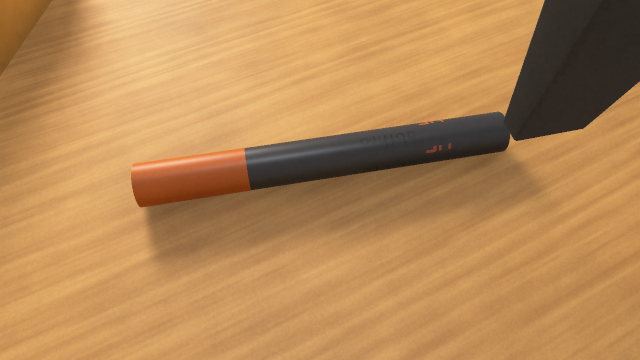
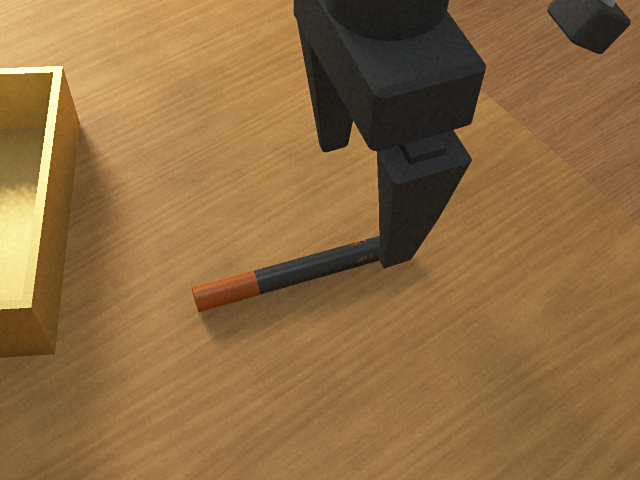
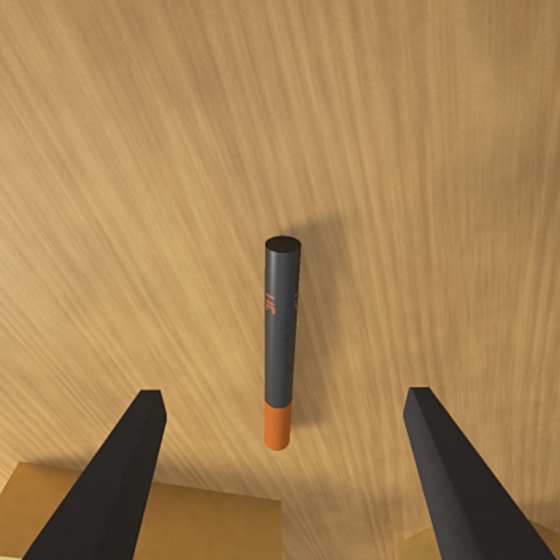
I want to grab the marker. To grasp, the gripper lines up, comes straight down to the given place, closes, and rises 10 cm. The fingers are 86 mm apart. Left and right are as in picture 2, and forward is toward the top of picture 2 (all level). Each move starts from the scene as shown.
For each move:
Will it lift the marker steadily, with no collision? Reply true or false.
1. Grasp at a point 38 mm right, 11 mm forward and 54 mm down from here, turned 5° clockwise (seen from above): false
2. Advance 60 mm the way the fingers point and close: true
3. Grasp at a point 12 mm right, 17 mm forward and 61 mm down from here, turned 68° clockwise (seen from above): false
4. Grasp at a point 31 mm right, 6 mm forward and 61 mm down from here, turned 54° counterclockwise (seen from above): false
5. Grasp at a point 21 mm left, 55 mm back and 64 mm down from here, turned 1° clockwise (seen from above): false
